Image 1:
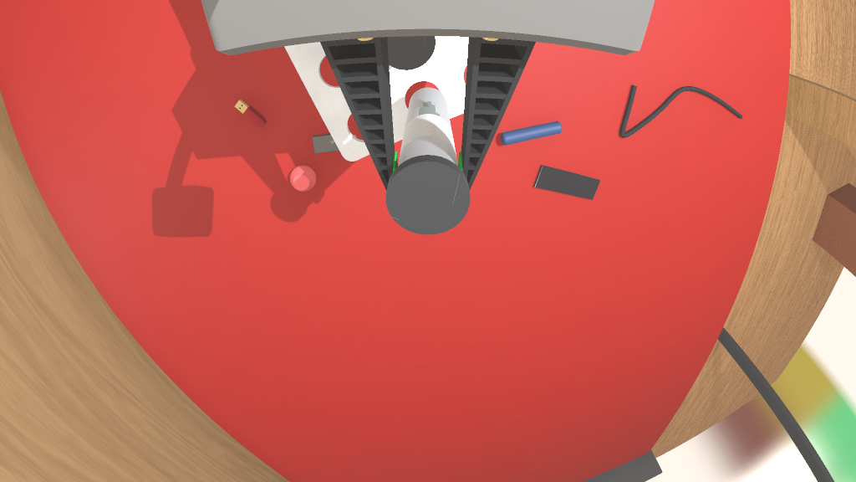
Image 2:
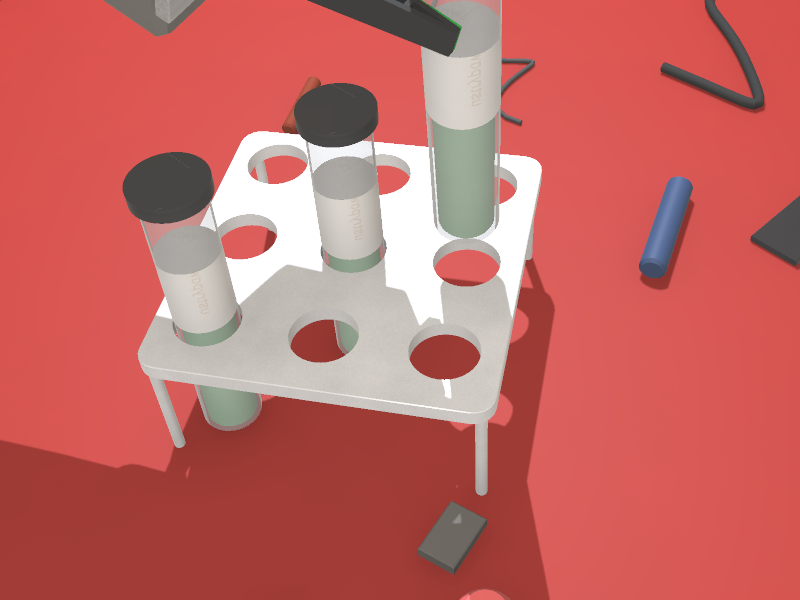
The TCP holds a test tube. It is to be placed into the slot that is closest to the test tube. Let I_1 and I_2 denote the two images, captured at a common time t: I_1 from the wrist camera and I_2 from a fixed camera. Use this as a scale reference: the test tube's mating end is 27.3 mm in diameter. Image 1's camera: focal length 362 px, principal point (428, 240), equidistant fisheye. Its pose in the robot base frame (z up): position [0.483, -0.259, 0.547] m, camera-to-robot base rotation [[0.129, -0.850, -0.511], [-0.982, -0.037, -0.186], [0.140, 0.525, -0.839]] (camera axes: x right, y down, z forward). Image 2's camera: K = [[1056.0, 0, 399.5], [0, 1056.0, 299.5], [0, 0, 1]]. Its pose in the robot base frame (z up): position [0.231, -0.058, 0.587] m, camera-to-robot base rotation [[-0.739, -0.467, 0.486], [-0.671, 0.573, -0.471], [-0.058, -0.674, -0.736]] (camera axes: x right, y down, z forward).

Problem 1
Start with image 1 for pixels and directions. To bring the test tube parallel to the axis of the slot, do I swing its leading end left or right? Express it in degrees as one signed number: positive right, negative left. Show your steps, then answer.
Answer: Leading end at (427, 105)
50 mm back along its center line: (427, 126)
If it were straight, that would be at (439, 119)
The difference has a component of 11.4 px left
At about 1.64 px/mm, that's 11.4 / 1.64 = 7.0 mm
Its rear end leans asin(7.0 / 50) = 8° that way, so its leading end points right
Final answer: -8
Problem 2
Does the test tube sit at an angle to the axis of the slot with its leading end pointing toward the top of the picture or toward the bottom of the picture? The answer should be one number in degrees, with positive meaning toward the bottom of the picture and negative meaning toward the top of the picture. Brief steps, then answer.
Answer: Leading end at (427, 105)
50 mm back along its center line: (427, 126)
If it were straight, that would be at (439, 119)
The difference has a component of 6.4 px toward the bottom of the picture
At about 1.59 px/mm, that's 6.4 / 1.59 = 4.0 mm
Its rear end leans asin(4.0 / 50) = 5° that way, so its leading end points toward the top of the picture
Final answer: -5
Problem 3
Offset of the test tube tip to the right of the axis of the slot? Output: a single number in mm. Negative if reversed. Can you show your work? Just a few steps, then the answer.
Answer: Leading end at (427, 105), slot at (423, 99)
Gap along the axis ≈ 25.8 mm
Pushed straight in, it lands at (423, 99)
Its miss has a component of 0.1 px right
Scale that way ≈ 1.25 px/mm
Offset = 0.1 / 1.25 = 0.1 mm
Final answer: 0.1
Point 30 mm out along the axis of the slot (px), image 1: (428, 105)
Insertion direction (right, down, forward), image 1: [-0.14, -0.53, 0.84]
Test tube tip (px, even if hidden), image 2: (466, 218)
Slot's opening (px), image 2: (466, 261)
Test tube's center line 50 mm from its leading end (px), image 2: (463, 137)
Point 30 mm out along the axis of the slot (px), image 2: (465, 211)
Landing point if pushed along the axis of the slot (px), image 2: (467, 261)
